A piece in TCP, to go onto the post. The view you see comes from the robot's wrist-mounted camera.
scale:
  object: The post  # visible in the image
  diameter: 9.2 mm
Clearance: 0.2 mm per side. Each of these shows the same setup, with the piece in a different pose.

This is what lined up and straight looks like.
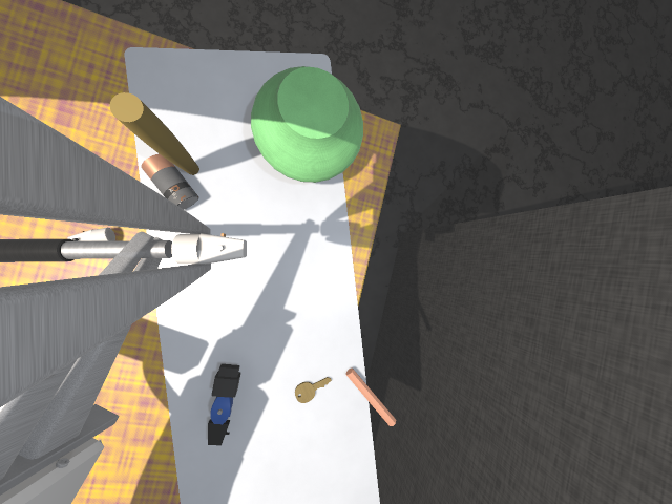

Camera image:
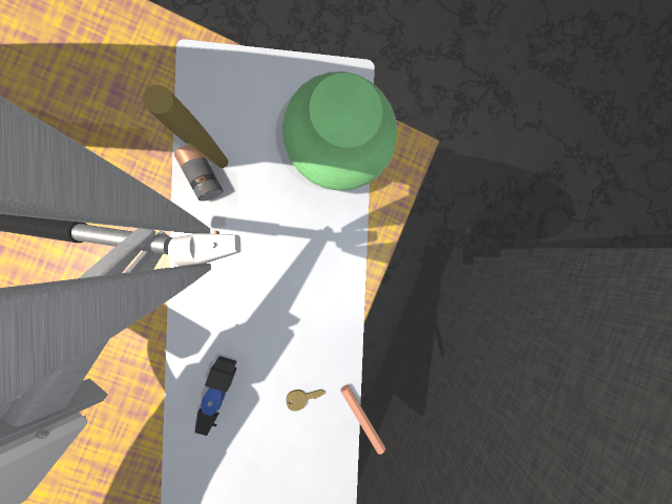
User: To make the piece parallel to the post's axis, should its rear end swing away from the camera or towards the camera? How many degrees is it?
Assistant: Away, 6 degrees
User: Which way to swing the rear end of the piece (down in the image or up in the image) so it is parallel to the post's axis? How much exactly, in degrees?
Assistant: Down, 15 degrees
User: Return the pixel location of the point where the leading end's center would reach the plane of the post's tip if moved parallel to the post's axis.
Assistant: (172, 250)
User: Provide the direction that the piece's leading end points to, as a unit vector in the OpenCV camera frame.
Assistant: [-0.98, 0.12, 0.15]
